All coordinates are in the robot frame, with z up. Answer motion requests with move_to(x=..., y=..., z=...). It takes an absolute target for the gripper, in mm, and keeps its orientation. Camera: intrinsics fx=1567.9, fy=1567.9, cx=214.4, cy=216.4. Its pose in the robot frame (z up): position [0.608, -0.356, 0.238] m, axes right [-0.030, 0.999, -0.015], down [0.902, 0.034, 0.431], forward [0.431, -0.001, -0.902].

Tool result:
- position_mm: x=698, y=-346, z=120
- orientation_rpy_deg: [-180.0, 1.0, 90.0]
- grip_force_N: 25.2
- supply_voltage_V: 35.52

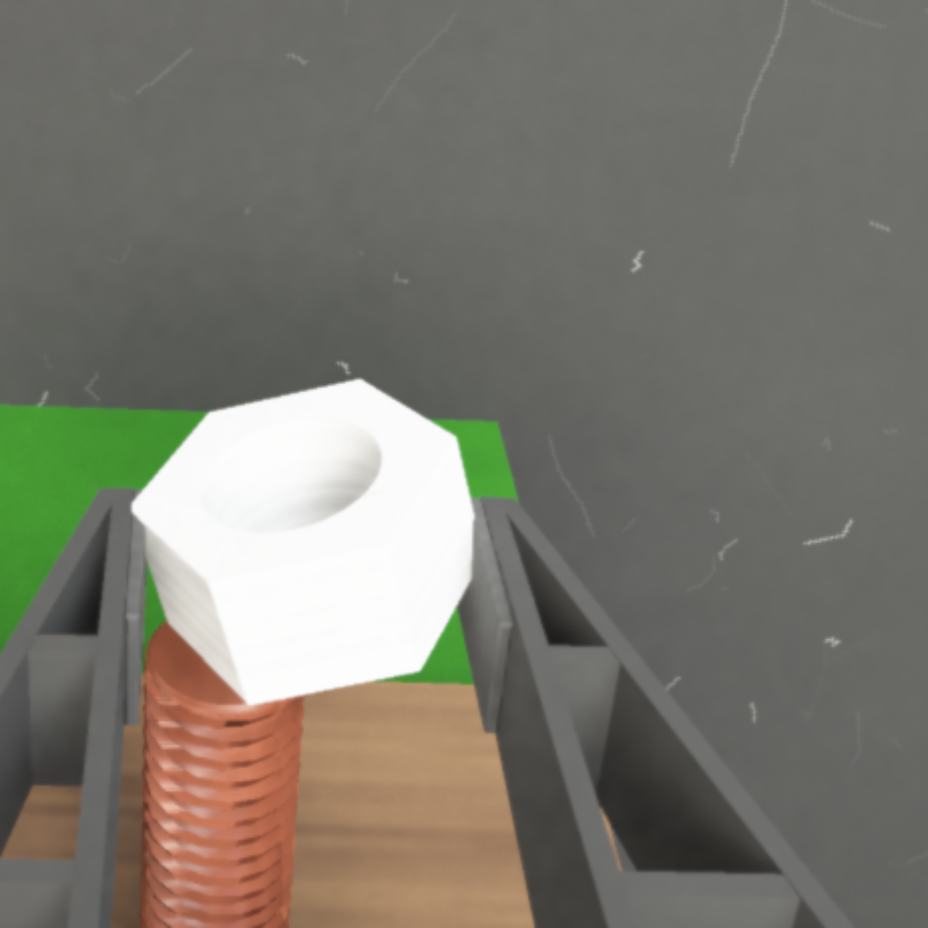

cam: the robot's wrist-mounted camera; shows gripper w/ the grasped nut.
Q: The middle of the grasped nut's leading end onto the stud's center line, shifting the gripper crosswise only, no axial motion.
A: move_to(x=698, y=-355, z=117)
